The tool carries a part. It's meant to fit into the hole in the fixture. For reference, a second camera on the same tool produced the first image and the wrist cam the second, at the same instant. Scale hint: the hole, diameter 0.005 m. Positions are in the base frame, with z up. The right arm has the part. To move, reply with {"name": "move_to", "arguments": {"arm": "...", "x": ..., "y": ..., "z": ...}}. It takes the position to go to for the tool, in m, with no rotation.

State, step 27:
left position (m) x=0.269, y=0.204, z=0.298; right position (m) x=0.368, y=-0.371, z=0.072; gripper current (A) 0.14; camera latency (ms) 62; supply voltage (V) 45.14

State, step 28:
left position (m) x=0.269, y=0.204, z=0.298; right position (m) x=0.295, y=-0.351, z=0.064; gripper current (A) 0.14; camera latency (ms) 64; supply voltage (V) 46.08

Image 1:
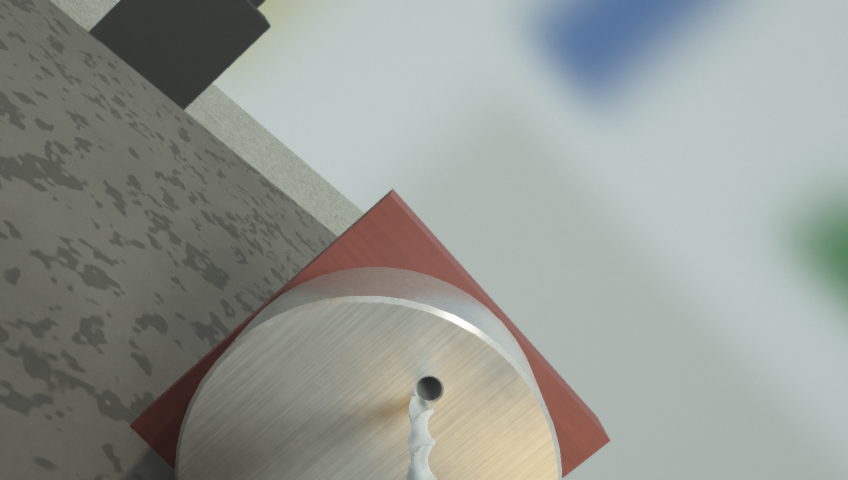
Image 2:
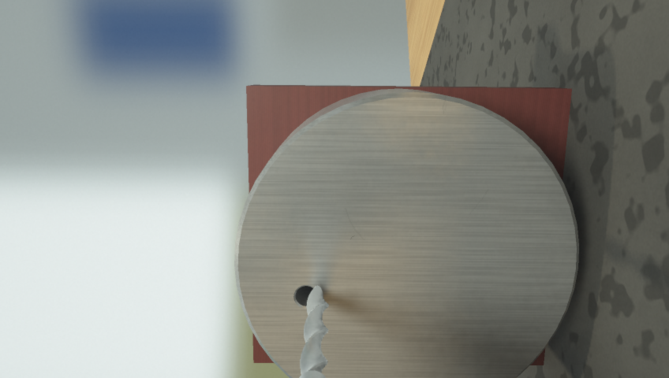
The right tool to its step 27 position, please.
{"name": "move_to", "arguments": {"arm": "right", "x": 0.368, "y": -0.371, "z": 0.072}}

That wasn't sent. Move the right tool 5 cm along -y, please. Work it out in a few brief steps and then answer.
Now at x=0.295, y=-0.351, z=0.064
Move by x=0.000, y=-0.050, z=0.000
x: 0.295 + 0.000 = 0.295
y: -0.351 - 0.050 = -0.401
z: 0.064 + 0.000 = 0.064
Answer: {"name": "move_to", "arguments": {"arm": "right", "x": 0.295, "y": -0.401, "z": 0.064}}
